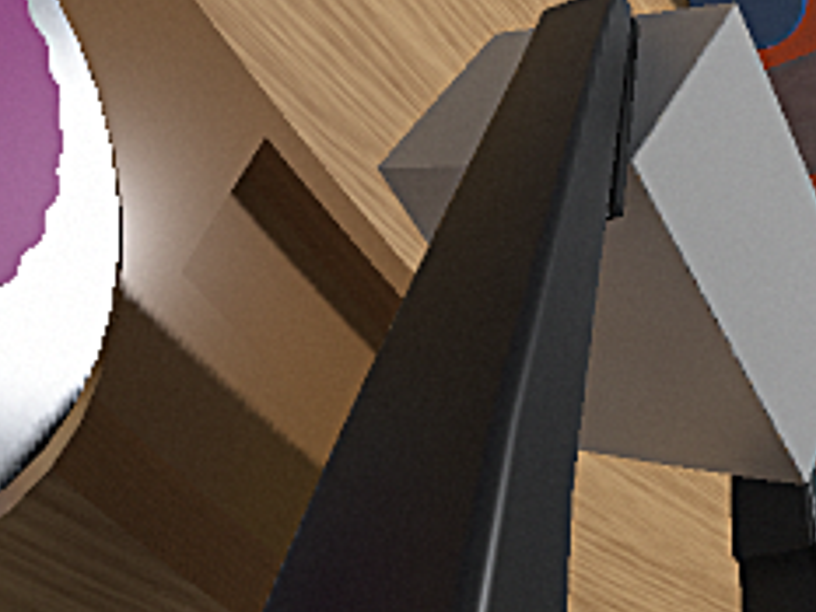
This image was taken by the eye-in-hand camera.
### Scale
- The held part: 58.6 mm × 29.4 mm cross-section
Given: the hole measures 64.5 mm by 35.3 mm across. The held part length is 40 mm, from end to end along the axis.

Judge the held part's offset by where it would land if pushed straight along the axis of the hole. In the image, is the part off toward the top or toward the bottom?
Top
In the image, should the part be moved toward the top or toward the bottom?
Bottom
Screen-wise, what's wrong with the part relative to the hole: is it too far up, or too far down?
It's too far up on the screen.
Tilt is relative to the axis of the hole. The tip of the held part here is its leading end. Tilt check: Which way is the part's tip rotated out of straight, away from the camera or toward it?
The tip is rotated 13° away from the camera.
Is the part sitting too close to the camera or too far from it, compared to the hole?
Too close
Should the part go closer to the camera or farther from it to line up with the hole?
Farther
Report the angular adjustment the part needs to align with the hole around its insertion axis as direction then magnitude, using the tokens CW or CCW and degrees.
CCW 2
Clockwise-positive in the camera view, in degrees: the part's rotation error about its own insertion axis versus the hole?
2°
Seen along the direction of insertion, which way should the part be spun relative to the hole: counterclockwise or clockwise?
It should be spun counterclockwise.
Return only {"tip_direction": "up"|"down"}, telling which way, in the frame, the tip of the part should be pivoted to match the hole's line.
{"tip_direction": "down"}
